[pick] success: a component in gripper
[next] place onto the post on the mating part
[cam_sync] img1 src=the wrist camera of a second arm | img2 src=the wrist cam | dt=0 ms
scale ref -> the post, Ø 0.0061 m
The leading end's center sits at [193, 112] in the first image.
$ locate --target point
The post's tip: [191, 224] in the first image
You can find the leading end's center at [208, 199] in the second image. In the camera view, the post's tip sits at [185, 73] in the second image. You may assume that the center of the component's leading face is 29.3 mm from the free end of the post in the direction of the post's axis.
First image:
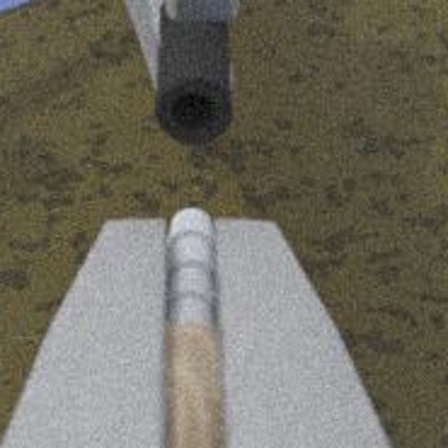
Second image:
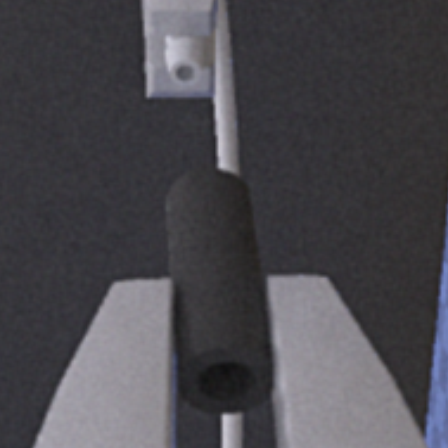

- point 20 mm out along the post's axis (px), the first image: [192, 132]
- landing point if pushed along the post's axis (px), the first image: [192, 242]
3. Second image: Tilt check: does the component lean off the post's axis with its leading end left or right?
left
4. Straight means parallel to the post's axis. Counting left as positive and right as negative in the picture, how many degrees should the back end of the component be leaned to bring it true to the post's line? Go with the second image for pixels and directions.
2.4°
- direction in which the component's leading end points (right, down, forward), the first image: [-0.05, 0.47, -0.88]
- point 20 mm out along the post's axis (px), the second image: [186, 155]
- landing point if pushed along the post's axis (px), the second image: [204, 73]
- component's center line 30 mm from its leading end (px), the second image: [225, 370]
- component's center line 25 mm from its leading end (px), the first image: [193, 32]
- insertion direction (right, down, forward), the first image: [-0.05, 0.51, -0.86]
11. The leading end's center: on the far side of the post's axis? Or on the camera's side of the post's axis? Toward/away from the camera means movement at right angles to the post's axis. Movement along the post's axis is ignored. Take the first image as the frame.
far side
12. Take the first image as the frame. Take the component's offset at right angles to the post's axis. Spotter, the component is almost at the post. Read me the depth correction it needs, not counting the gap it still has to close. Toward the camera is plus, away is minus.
+3 mm
